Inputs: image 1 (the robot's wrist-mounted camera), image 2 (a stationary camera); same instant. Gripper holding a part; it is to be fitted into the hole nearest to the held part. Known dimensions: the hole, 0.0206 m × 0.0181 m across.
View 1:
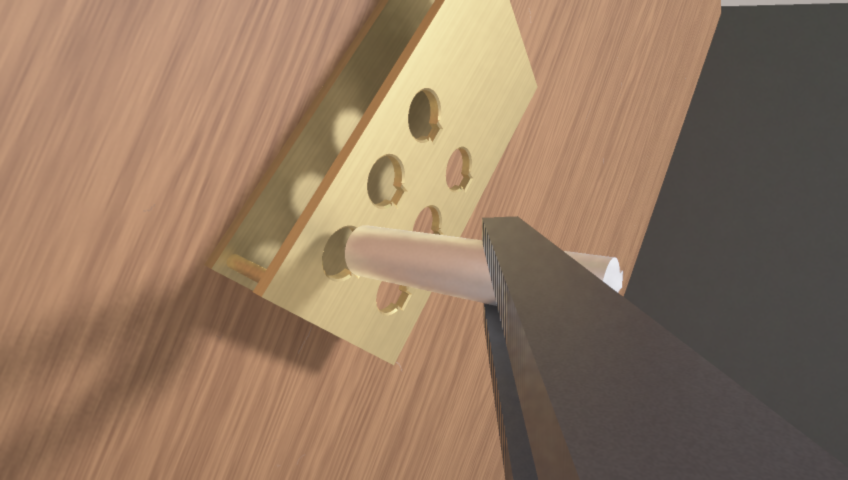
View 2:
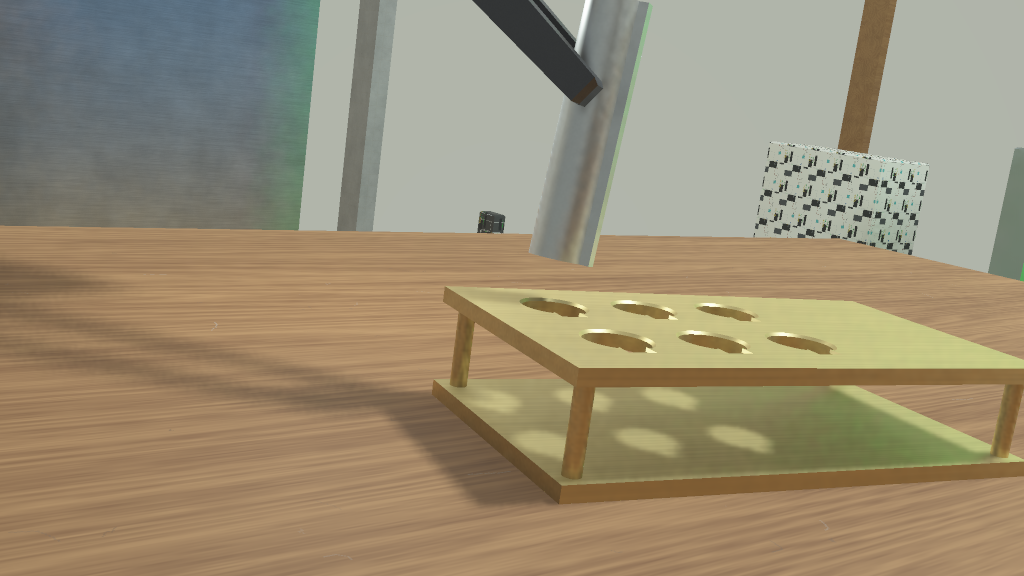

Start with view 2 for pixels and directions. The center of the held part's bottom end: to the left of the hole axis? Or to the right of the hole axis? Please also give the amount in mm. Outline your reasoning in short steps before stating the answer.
Leading end at x=555, y=258, hole at x=554, y=305
Gap along the axis ≈ 12.2 mm
Pushed straight in, it lands at x=550, y=300
Its miss has a component of 5.1 px to the left
Scale that way ≈ 3.56 px/mm
Offset = 5.1 / 3.56 = 1.4 mm
Answer: left, 1.4 mm
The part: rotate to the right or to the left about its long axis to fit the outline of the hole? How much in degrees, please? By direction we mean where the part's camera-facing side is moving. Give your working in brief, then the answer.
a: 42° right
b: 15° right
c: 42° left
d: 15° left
Across its leading end, its midline runs from x=526, y=251 to x=586, y=265
Matched to the hole, that would run from x=541, y=254 to x=571, y=263
So it's rolled about 42° to the right
Answer: c
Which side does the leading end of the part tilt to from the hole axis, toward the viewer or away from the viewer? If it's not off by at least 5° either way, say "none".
toward
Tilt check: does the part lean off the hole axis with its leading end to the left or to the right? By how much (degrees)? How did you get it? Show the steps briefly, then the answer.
Leading end at x=555, y=258
50 mm back along its center line: x=595, y=83
If it were straight, that would be at x=580, y=79
The difference has a component of 15.4 px to the right
At about 3.63 px/mm, that's 15.4 / 3.63 = 4.2 mm
Its tail end leans asin(4.2 / 50) = 5° that way, so its leading end points to the left
Answer: left, 5°
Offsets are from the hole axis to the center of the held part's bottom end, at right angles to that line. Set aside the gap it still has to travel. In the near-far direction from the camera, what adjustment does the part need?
Move it nearer the camera.
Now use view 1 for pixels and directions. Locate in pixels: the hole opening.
x=344, y=253
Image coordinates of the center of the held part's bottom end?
x=363, y=250
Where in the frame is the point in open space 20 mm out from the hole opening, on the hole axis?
x=388, y=271
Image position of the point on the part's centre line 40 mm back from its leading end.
x=475, y=270
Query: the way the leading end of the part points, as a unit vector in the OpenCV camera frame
[-0.81, -0.11, 0.58]
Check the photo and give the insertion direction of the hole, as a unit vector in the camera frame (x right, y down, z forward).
[-0.78, -0.25, 0.57]
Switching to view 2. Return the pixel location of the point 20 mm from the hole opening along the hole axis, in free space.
x=564, y=235
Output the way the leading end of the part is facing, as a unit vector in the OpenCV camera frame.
[-0.22, 0.97, 0.08]
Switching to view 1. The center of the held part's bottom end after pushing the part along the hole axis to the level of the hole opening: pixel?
x=336, y=240
